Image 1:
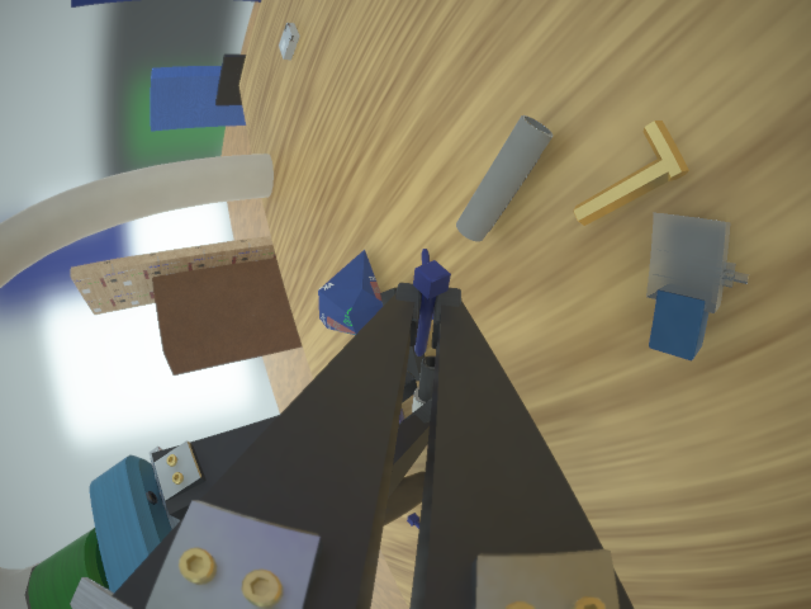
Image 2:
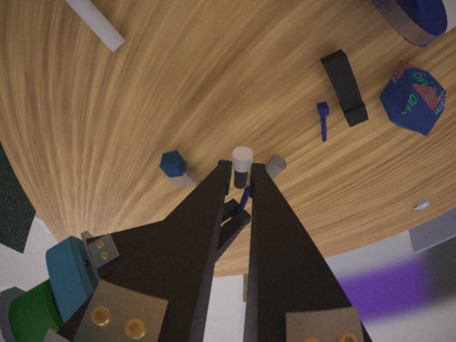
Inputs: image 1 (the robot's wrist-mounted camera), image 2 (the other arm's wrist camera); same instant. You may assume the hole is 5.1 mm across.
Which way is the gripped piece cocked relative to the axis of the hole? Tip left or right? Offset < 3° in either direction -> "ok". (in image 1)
ok

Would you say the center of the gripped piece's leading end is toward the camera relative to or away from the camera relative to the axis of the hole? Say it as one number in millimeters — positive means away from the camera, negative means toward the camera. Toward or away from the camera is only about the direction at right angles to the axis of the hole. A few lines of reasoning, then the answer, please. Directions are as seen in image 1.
Image 1: tip at (419, 353), hole at (432, 362)
Image 2: tip at (249, 187), hole at (239, 184)
Let g be the gap along the axis, d the offset away from image 1's camera, and s the offset to the right in image 1
s ≈ -4.8 mm
In image 1 it looks 2.2 mm out along the axis: 0.74 g + 0.67 d + 0.02 s = 2.2
In image 2 it looks 1.2 mm out along the axis: 0.62 g - 0.56 d - 0.55 s = 1.2
Solving: g = 0.4 mm, d = 3.0 mm
Answer: 3.0

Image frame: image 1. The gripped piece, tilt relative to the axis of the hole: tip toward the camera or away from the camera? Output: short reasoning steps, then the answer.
If it were straight, the gripped piece would be seen about 49° from end-on
It's seen about 38° from end-on
Its tail end leans 49 - 38 = 11° toward the camera, so its tip points away from the camera
Answer: Away

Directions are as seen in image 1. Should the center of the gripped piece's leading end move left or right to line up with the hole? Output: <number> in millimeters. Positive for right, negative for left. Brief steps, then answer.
Tip at (419, 353), hole at (432, 362)
Gap along the axis ≈ 0.4 mm
Pushed straight in, it lands at (419, 354)
Its miss has a component of 14.0 px left
Scale that way ≈ 2.89 px/mm
Offset = 14.0 / 2.89 = 4.8 mm
Answer: 4.8
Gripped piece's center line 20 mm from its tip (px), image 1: (426, 314)
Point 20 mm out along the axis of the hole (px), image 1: (439, 314)
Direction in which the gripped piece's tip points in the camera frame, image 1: [-0.07, 0.70, 0.71]
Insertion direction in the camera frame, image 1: [-0.06, 0.83, 0.56]
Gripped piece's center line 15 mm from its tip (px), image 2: (243, 202)
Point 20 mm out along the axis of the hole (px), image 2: (238, 202)
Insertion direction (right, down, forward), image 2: [0.01, -0.66, -0.75]
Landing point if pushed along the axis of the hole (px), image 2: (249, 186)

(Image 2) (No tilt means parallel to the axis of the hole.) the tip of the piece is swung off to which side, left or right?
right

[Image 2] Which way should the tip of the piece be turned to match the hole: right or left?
Left
